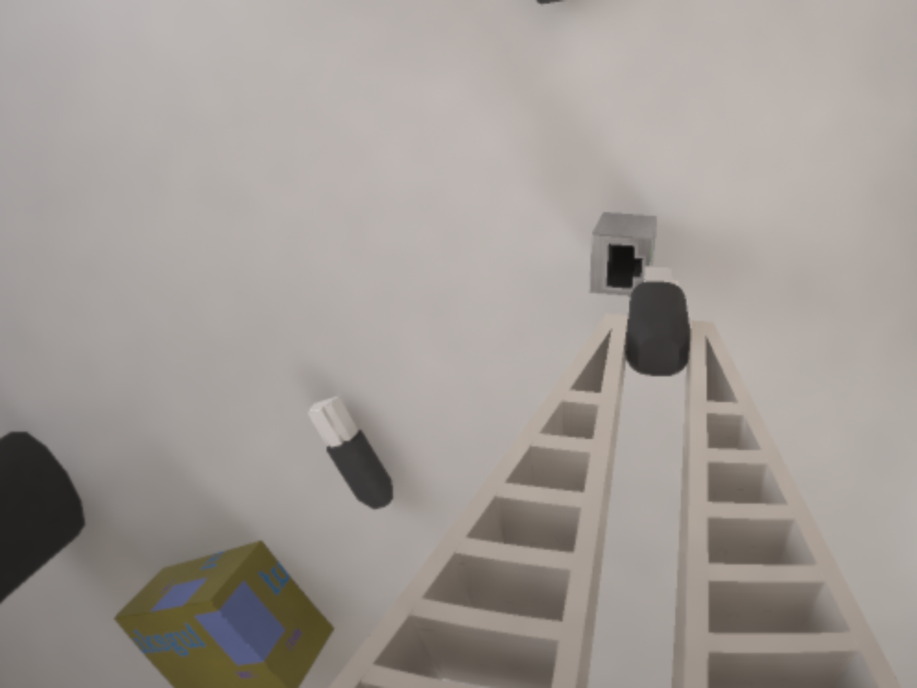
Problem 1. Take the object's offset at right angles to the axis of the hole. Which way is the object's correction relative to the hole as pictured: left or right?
Left
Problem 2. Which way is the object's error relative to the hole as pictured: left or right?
Right
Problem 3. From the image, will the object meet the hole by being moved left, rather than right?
Yes
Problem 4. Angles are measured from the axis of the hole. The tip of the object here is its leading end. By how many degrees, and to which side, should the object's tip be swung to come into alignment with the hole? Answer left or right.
3 degrees, right
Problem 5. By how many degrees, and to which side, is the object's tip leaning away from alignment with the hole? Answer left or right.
3 degrees, left
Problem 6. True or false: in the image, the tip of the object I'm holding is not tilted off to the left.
False
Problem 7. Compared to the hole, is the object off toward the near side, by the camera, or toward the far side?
Toward the far side, 2 mm.
